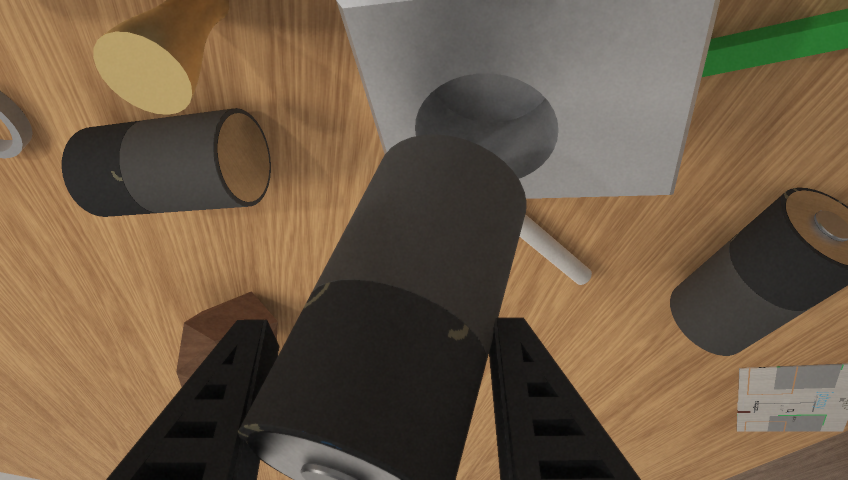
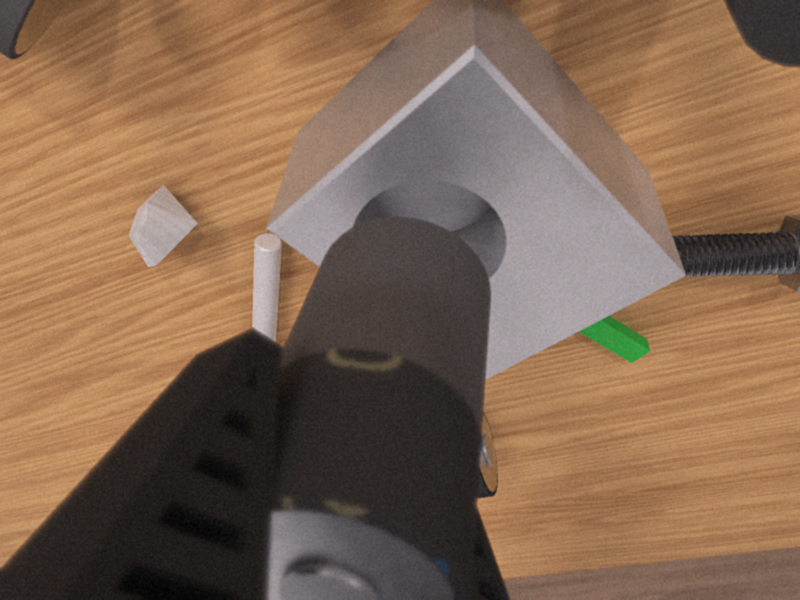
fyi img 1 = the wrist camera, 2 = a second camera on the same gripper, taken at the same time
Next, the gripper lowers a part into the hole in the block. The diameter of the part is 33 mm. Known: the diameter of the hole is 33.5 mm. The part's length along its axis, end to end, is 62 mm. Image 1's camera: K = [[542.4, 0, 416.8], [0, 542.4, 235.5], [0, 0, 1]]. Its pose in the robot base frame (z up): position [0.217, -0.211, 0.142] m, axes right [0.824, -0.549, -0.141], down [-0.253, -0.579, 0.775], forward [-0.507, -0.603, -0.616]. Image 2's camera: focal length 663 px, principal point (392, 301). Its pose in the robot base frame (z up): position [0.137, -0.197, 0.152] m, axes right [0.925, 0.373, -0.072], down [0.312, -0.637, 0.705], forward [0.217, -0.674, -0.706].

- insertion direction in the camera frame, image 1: [0.14, -0.77, 0.62]
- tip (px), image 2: (403, 291)
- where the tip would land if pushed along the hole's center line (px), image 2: (409, 227)
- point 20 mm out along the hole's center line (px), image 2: (424, 311)
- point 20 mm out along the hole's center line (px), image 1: (479, 196)
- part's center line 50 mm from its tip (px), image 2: (348, 512)
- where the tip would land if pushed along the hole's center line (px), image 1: (458, 134)
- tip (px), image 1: (450, 194)
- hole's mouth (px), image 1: (485, 134)
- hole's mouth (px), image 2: (428, 245)

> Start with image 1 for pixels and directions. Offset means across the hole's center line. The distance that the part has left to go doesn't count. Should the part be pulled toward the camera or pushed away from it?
pulled

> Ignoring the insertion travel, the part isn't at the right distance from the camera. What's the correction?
Bring it closer to the camera.

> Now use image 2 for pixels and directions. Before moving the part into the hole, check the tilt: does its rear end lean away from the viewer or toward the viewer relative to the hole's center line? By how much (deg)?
toward, 8°

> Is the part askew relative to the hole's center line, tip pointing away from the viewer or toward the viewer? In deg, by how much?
away, 8°
